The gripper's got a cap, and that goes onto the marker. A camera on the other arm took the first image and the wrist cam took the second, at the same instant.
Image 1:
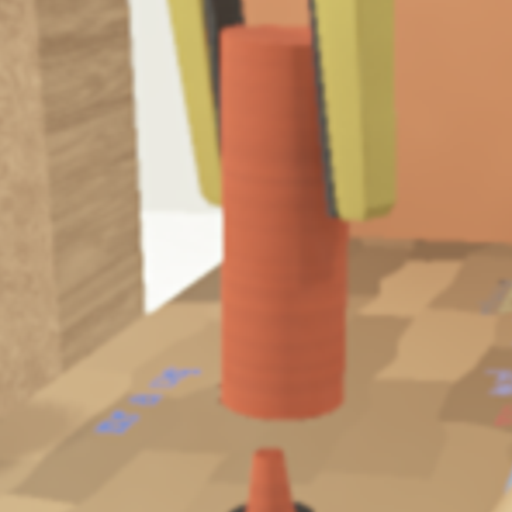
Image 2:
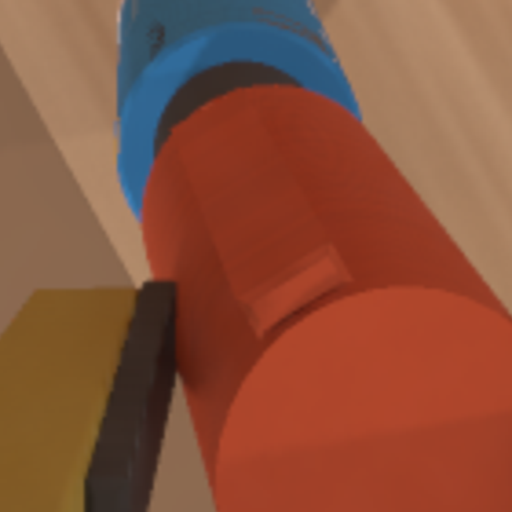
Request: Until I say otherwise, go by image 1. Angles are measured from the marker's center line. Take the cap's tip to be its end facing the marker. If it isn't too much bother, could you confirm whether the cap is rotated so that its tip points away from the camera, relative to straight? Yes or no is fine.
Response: Yes
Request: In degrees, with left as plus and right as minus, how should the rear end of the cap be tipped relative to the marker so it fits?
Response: +2°
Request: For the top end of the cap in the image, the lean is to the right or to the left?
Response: right
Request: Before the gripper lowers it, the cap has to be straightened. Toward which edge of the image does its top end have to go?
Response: Left
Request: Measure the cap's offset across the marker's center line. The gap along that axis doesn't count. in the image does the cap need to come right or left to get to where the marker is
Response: left
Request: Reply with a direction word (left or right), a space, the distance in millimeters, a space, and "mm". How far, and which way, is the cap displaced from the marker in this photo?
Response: right 2.5 mm
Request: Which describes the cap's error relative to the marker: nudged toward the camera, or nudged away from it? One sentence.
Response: It's nudged away from the camera.
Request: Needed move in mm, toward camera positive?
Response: 1.2 mm
